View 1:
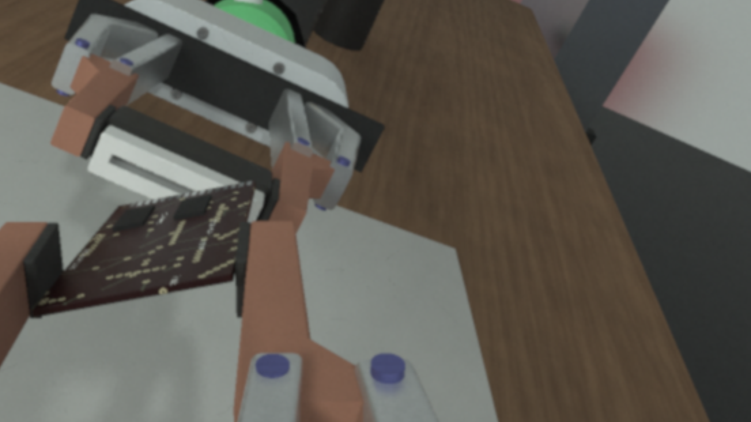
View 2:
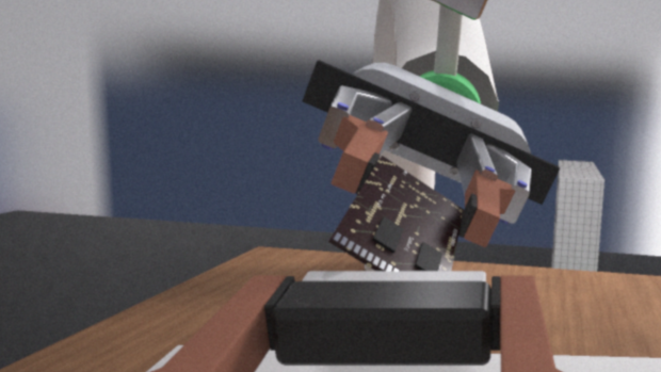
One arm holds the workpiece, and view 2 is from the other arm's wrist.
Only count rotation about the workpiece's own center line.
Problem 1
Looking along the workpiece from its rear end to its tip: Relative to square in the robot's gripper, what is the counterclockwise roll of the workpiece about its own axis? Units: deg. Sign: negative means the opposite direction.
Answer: 11

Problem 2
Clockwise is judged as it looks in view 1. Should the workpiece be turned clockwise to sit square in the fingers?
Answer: yes
